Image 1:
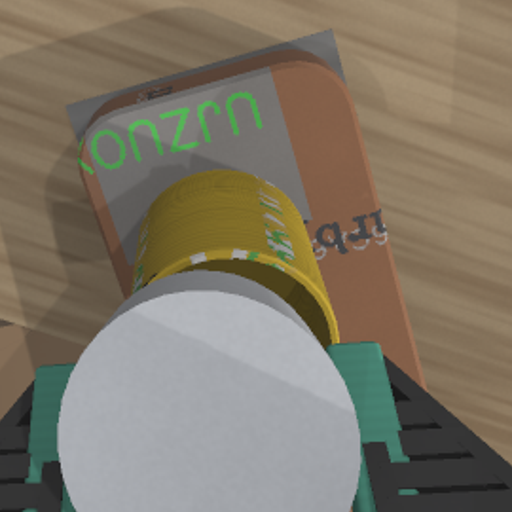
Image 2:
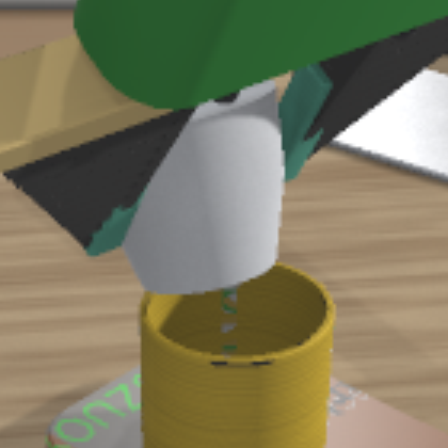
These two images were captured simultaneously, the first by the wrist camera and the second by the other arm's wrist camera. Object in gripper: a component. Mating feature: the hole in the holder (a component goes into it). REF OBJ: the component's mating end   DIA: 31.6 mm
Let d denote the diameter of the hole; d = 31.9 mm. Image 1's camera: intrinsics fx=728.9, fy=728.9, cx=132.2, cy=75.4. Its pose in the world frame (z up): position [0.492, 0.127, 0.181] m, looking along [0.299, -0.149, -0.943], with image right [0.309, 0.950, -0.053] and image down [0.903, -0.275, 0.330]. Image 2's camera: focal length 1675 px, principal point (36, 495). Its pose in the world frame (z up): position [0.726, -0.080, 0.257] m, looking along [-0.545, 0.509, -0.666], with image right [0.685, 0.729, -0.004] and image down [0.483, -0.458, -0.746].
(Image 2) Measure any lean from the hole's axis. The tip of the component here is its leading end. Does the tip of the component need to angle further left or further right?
Further left
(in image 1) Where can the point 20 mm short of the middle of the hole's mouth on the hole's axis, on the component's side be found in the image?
(238, 439)
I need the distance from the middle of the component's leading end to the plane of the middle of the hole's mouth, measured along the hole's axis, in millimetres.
6.7 mm
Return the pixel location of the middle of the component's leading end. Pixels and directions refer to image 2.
(208, 270)
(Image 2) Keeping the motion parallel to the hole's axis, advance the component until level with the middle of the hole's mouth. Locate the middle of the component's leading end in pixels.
(207, 303)
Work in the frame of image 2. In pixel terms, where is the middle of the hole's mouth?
(236, 306)
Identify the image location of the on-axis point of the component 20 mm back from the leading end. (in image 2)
(187, 159)
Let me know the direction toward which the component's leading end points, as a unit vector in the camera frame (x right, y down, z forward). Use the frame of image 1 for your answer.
[0.11, 0.05, 0.99]
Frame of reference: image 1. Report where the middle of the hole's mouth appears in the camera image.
(230, 346)
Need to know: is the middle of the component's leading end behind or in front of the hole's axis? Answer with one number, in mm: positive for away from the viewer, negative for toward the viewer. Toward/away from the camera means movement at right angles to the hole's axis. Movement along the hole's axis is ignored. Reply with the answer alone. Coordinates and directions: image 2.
0.8
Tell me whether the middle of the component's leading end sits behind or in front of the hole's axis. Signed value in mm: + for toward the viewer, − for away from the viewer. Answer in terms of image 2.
-0.8
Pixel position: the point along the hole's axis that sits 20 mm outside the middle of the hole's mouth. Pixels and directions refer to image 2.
(239, 206)
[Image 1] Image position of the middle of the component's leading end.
(207, 354)
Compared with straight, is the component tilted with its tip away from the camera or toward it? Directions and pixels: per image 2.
It's tilted with its tip toward the camera.
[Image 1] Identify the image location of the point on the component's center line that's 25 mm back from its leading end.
(206, 425)
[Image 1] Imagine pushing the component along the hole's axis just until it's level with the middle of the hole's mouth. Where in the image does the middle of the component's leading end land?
(206, 328)
